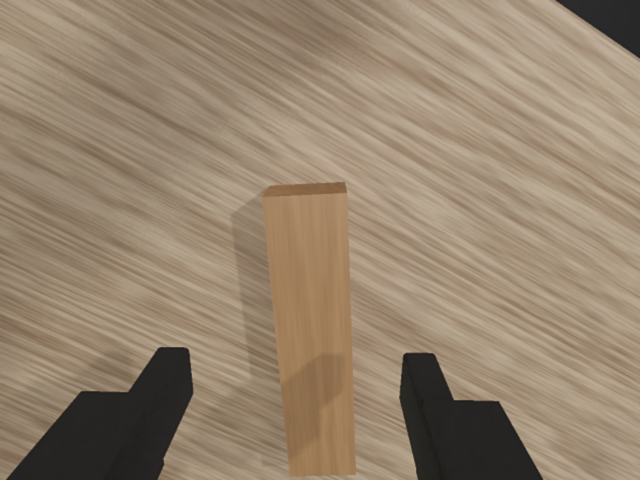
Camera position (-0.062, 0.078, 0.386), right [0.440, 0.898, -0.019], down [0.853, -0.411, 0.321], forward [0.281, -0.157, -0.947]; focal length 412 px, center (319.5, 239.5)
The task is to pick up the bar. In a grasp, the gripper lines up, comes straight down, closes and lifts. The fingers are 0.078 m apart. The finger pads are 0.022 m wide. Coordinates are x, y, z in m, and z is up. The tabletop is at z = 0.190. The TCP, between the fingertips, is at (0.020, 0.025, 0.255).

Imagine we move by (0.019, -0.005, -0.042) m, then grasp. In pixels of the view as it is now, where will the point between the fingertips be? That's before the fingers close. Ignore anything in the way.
(311, 351)

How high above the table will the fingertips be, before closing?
0.023 m

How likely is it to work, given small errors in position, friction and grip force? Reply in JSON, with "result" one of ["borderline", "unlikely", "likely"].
{"result": "borderline"}
